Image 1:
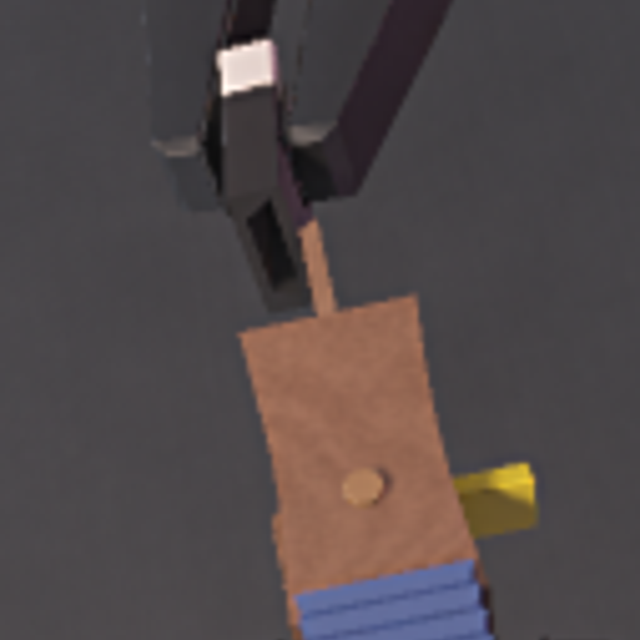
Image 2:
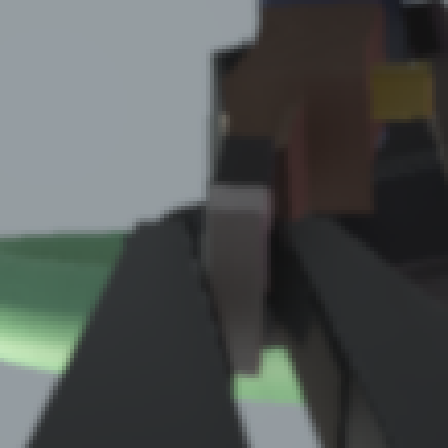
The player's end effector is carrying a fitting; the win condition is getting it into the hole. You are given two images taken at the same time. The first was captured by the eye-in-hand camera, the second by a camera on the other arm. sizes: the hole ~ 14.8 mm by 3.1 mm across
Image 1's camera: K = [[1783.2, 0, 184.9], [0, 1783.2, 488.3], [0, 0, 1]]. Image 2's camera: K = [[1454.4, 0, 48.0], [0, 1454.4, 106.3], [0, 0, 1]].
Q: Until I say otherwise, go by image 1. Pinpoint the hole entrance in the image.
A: (274,252)
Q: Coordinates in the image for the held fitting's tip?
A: (315,260)
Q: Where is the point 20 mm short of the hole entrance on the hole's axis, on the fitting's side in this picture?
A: (282,396)
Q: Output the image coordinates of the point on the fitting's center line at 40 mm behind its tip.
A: (381,575)
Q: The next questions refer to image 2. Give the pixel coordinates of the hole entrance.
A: (246,209)
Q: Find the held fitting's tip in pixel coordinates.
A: (282,193)
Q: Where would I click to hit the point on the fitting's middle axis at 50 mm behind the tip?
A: (324,60)
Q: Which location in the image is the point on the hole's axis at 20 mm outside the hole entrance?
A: (255,153)
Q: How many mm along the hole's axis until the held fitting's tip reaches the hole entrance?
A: 0.5 mm
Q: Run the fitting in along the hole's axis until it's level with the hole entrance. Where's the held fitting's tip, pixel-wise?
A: (282,195)
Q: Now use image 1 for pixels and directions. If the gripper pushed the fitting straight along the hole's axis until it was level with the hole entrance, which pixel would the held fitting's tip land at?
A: (314,257)
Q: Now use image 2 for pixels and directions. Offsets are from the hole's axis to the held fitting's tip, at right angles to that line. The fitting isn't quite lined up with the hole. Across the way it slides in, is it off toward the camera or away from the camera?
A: toward
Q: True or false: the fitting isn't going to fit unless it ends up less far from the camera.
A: False
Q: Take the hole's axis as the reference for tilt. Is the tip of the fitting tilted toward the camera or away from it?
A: away
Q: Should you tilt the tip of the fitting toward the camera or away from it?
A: toward
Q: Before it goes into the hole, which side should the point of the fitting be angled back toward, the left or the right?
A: It should be angled back toward the right.
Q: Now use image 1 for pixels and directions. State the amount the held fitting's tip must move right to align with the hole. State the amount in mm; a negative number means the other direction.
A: -4.2
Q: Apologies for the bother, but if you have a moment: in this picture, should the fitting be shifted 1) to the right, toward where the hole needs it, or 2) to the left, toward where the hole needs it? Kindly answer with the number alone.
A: 2
